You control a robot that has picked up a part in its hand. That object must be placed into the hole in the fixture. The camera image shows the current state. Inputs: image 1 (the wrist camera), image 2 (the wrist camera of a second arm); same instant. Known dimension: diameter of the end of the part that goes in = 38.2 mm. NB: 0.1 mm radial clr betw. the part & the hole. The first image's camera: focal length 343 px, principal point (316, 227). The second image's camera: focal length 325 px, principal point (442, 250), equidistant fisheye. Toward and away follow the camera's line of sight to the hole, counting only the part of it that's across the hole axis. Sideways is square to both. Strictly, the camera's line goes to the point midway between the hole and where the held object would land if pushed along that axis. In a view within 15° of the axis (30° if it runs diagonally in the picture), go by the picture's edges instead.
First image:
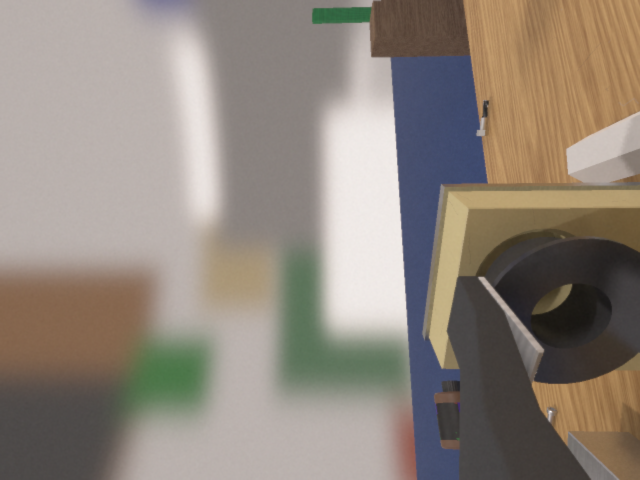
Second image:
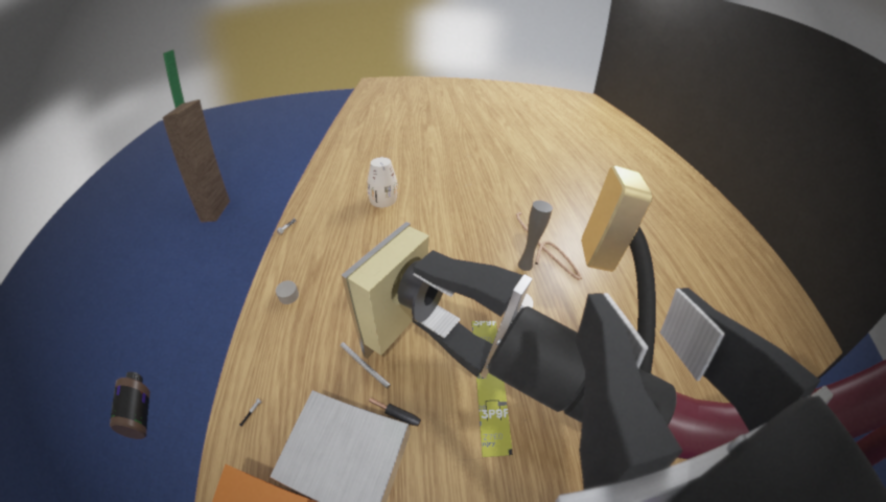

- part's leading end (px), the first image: (537, 286)
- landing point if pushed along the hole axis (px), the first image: (532, 281)
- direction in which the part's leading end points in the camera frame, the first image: [0.08, -0.33, 0.94]
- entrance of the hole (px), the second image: (407, 281)
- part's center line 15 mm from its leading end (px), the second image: (427, 290)
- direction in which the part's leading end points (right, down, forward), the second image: [-0.87, -0.33, 0.37]
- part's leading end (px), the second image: (411, 282)
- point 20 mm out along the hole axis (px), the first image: (567, 315)
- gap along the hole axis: 3 mm
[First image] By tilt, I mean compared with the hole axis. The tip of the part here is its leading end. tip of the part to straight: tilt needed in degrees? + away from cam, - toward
-4°
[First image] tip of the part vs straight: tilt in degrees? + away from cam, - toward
+4°
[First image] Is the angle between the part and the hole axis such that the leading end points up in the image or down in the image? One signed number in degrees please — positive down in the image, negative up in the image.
1
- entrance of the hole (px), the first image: (532, 281)
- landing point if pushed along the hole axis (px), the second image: (407, 281)
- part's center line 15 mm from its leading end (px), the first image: (562, 309)
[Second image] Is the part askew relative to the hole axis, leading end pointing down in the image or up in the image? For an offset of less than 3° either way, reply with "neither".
down
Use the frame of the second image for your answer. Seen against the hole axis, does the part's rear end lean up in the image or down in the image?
up
